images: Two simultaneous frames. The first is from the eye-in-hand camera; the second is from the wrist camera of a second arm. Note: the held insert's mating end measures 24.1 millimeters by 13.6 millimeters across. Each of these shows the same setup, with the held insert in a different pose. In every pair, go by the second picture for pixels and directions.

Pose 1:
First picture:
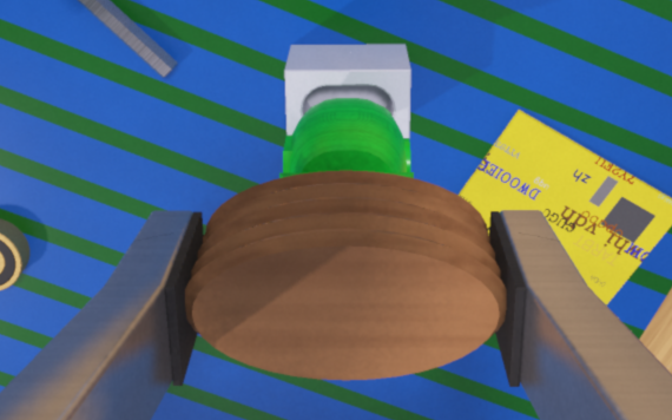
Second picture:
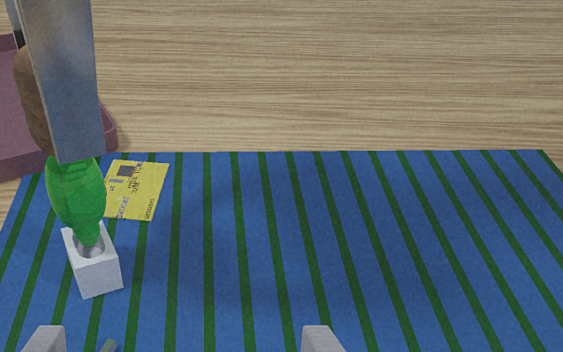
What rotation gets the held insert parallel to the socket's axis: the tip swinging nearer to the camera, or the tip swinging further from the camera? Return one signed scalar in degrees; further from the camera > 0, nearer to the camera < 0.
0
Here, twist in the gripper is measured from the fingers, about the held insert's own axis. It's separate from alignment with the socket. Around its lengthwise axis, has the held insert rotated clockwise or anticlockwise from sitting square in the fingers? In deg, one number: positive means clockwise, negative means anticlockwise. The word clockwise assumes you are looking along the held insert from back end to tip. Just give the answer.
0
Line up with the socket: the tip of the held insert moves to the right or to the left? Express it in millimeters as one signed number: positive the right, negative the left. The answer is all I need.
0.0
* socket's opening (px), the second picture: (88, 241)
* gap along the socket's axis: 3.6 mm

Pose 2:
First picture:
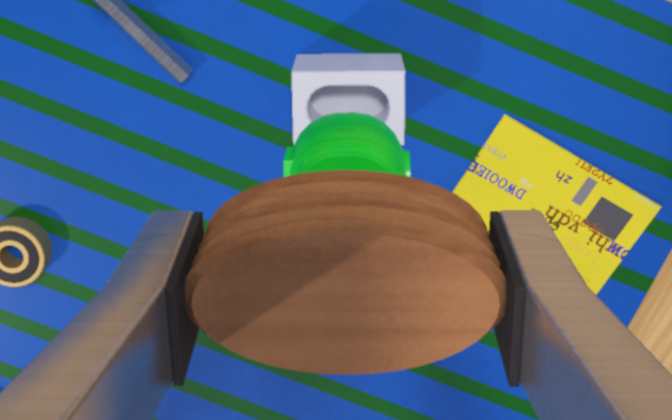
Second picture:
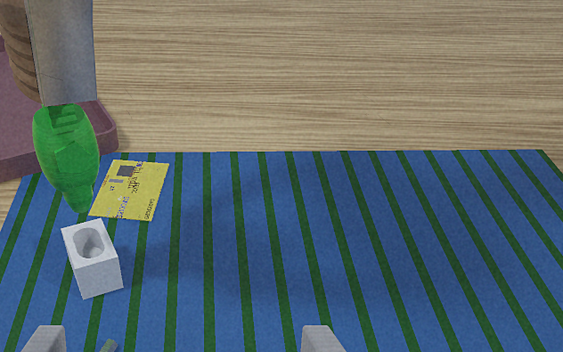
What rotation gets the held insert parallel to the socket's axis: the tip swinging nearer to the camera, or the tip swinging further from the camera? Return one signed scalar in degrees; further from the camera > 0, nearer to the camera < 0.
0
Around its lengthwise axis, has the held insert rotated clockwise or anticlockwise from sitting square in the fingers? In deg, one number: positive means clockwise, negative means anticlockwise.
0
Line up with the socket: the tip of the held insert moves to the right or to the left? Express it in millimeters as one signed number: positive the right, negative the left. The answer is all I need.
0.1
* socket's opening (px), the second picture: (88, 241)
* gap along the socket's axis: 25.8 mm

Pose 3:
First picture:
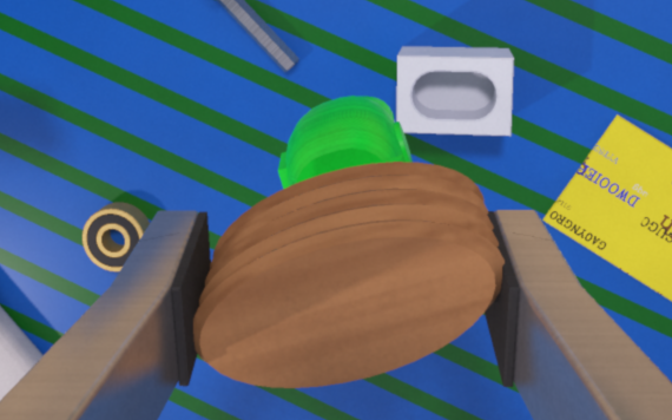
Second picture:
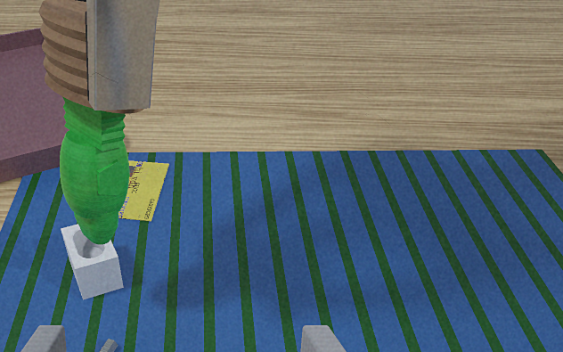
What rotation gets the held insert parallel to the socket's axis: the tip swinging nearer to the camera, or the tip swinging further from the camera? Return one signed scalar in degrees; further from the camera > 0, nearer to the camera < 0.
8
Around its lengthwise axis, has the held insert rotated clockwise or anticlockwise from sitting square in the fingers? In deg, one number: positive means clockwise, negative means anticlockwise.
-18
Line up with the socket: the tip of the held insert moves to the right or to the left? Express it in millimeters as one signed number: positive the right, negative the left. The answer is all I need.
-4.4
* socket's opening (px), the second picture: (88, 241)
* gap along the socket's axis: 27.1 mm

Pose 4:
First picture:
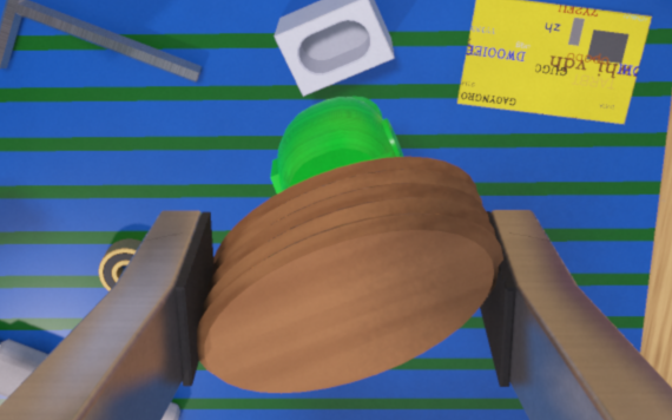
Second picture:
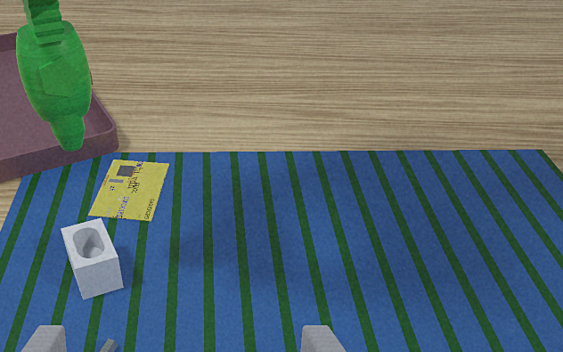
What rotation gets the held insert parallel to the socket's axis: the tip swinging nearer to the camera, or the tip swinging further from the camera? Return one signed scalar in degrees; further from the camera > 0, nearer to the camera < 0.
2
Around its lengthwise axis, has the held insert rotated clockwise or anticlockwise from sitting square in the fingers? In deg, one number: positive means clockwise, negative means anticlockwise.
-22
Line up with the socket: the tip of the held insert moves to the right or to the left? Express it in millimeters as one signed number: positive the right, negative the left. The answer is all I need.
-2.1
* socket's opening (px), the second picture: (88, 241)
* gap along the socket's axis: 58.7 mm
